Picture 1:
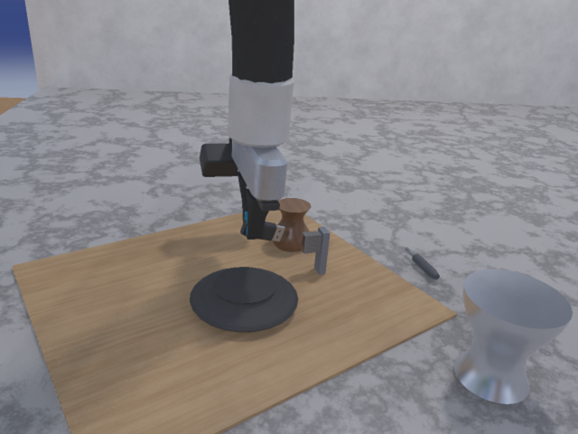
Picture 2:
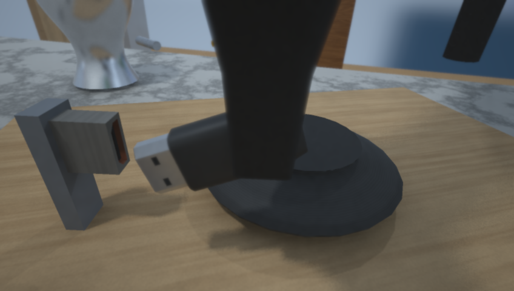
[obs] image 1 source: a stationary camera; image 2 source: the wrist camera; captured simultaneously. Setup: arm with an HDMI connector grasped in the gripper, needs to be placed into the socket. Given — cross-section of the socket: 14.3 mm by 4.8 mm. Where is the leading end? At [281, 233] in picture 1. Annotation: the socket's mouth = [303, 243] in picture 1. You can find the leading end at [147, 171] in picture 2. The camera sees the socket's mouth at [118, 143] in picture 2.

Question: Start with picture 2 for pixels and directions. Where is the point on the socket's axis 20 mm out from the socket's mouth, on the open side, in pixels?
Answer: [185, 146]

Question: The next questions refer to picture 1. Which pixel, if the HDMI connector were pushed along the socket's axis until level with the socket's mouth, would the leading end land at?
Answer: [297, 232]

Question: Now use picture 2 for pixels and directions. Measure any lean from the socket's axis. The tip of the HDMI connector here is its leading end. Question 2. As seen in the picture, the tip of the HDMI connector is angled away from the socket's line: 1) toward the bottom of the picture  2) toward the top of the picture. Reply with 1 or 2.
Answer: 1

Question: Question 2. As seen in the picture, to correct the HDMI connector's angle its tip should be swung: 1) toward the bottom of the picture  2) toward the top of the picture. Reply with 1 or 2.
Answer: 2

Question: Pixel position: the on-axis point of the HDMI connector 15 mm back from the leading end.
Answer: [205, 154]

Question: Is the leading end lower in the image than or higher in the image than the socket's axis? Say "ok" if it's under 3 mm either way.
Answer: Lower

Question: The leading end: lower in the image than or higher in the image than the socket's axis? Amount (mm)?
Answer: 7.0 mm lower

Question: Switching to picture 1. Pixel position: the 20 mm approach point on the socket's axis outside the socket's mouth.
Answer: [281, 245]

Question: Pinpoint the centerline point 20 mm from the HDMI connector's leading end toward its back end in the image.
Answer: [262, 230]

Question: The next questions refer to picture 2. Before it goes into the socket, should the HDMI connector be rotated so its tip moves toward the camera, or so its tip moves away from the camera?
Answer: It should be rotated so its tip moves toward the camera.

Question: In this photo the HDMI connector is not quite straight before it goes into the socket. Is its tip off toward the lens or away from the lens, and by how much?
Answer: Away from the lens, 6°

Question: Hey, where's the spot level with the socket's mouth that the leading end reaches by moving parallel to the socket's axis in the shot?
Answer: [86, 168]

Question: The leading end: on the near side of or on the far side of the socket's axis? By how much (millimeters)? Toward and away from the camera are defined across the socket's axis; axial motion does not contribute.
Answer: 14.6 mm to the near side
